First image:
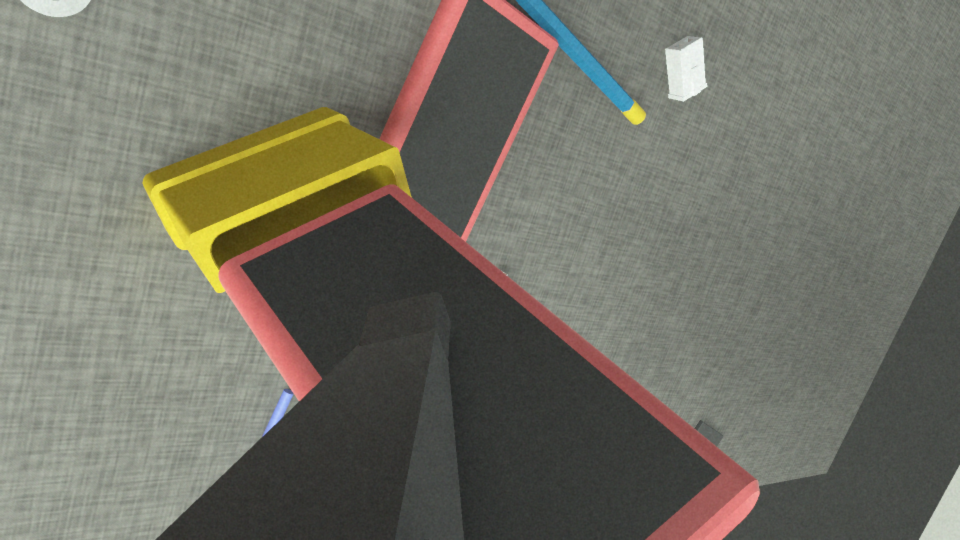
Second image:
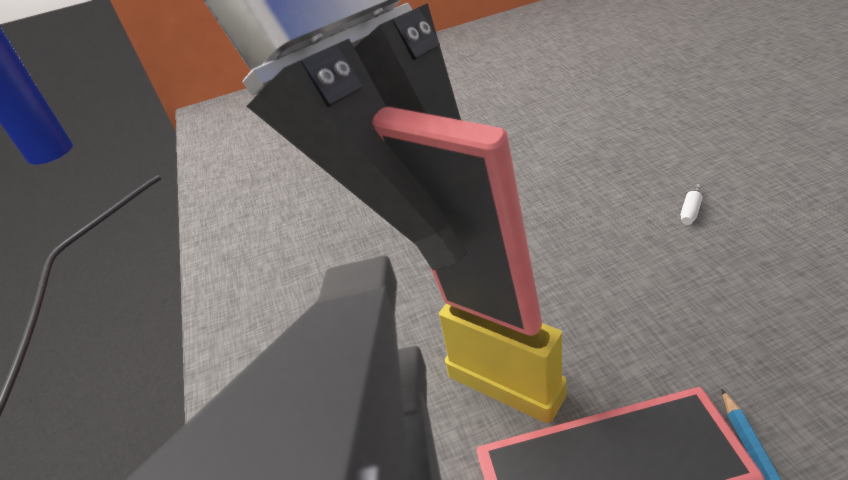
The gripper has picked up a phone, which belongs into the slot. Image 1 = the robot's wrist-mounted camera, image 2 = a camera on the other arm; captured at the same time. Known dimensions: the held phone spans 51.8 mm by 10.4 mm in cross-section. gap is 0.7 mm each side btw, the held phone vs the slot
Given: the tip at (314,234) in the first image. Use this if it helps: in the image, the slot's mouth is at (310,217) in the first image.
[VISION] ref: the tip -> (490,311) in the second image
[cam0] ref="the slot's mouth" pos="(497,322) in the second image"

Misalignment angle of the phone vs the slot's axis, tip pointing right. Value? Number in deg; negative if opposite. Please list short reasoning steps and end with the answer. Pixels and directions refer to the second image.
Tip at (490,311)
50 mm back along its center line: (471,246)
If it were straight, that would be at (481,232)
The difference has a component of 11.0 px left
At about 2.39 px/mm, that's 11.0 / 2.39 = 4.6 mm
Its tail end leans asin(4.6 / 50) = 5° that way, so its tip points right
So: 5

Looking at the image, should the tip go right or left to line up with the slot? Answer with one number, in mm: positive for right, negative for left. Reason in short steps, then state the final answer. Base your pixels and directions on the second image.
Tip at (490,311), slot at (497,322)
Gap along the axis ≈ 7.8 mm
Pushed straight in, it lands at (492,322)
Its miss has a component of 5.6 px left
Scale that way ≈ 2.06 px/mm
Offset = 5.6 / 2.06 = 2.7 mm
So: 2.7

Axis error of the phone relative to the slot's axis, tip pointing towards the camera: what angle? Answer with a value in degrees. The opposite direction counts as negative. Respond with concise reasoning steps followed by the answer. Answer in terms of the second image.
If it were straight, the phone would be seen about 42° from end-on
It's seen about 34° from end-on
Its tail end leans 42 - 34 = 8° towards the camera, so its tip points away from the camera
So: -8

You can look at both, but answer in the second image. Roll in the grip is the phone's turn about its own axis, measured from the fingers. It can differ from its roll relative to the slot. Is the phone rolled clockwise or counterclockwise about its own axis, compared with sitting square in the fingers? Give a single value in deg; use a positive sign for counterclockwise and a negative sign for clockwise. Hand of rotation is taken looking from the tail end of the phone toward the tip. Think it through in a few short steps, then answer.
Across its tip, its midline runs from (447,295) to (538,329)
Square in the fingers, that would run from (447,295) to (538,329)
So it's rolled about 0°
So: 0
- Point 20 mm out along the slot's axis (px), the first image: (341,242)
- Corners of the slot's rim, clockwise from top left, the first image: (205,240), (390,160), (401,197), (224,279)
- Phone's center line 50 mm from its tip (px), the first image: (417,345)
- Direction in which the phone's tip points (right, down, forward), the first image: [-0.59, -0.50, 0.63]
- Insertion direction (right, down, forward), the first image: [-0.56, -0.36, 0.74]
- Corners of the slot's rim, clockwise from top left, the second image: (458,296), (553,333), (542,351), (446,312)
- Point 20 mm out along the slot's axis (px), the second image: (494,293)
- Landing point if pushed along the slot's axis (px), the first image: (304,225)

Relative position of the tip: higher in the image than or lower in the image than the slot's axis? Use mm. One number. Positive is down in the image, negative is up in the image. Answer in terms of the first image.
1.8

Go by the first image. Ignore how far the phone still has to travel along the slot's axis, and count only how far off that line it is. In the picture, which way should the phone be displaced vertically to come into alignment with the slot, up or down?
Up
